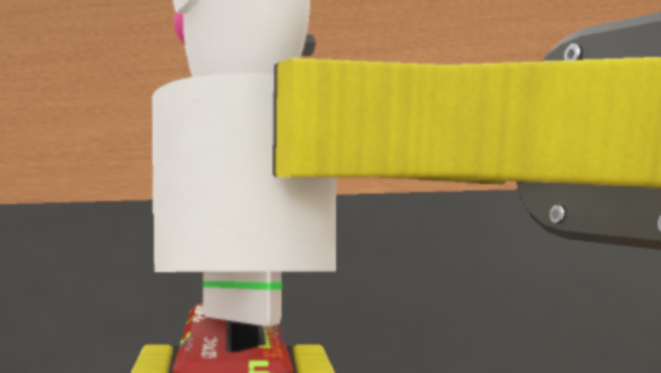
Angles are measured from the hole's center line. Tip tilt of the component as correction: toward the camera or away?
As correction, the tip should be tilted 7.4° away from the camera.
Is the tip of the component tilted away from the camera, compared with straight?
No
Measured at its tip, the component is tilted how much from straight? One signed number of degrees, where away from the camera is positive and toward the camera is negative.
-7.4°
